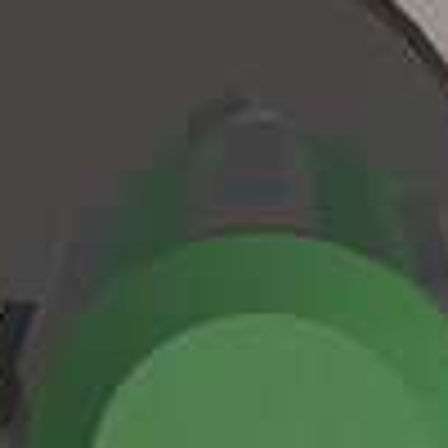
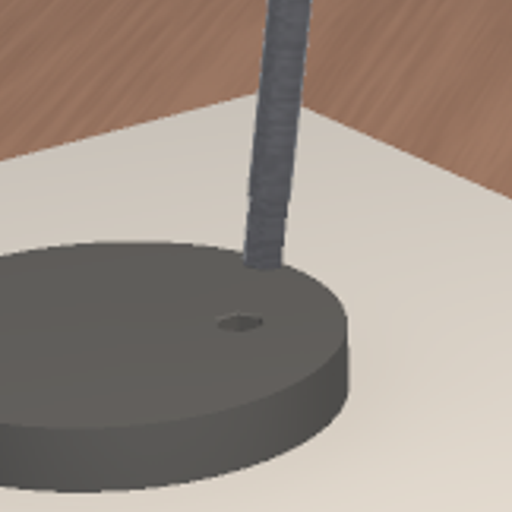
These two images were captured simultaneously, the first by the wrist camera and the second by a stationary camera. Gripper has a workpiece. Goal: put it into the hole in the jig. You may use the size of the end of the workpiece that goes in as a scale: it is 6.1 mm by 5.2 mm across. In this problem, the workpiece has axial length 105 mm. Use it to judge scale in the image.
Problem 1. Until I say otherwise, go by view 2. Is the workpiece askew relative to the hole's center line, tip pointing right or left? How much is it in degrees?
8° left
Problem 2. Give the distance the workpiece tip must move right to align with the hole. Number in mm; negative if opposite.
-3.4
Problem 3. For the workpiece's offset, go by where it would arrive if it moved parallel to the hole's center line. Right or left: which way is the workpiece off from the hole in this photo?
It's off to the right.
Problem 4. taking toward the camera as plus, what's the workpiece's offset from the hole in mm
+0.7 mm
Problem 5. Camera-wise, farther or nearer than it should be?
Nearer
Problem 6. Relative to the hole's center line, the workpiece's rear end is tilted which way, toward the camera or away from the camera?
Away
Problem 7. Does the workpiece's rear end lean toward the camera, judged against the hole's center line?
No
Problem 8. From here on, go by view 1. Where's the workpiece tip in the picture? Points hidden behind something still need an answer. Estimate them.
[257, 144]
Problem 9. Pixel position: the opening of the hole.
[226, 139]
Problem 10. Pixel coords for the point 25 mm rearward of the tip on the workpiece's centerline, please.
[257, 196]
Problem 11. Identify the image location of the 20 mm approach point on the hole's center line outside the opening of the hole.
[214, 218]
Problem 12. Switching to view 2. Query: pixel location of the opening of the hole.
[239, 321]
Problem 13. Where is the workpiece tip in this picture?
[261, 264]
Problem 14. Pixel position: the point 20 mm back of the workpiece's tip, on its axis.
[276, 126]
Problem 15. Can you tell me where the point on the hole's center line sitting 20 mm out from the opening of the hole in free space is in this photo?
[234, 187]
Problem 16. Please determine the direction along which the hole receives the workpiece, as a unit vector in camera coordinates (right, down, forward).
[0.03, 0.93, 0.38]
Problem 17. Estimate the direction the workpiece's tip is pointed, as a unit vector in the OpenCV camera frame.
[-0.11, 0.94, 0.31]
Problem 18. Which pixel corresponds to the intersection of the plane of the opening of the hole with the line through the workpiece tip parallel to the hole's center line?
[263, 322]
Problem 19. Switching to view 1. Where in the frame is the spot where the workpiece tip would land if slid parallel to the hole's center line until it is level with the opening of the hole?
[260, 111]
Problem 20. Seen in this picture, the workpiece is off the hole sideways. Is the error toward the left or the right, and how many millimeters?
Toward the right, 2.3 mm
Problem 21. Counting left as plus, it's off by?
-2.3 mm
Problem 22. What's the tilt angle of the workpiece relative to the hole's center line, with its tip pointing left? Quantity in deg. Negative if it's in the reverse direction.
1
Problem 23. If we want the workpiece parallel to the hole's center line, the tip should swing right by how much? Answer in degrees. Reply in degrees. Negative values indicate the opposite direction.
1
